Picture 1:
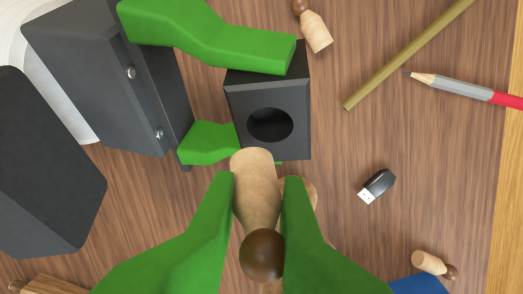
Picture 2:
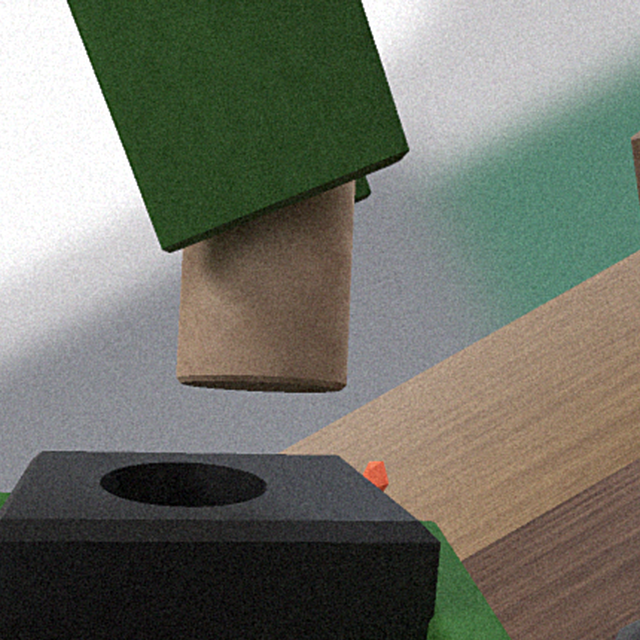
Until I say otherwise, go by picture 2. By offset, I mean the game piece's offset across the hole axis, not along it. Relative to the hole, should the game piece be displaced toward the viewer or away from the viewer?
Away from the viewer

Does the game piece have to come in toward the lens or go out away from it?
out

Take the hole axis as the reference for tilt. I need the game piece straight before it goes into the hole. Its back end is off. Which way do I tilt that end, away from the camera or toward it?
Toward the camera.

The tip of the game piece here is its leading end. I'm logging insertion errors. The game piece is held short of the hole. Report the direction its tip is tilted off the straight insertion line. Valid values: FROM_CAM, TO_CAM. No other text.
TO_CAM

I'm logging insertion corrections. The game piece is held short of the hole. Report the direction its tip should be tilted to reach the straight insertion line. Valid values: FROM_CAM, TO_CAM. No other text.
FROM_CAM

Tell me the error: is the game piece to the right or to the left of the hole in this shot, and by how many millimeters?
To the right, 7.5 millimeters
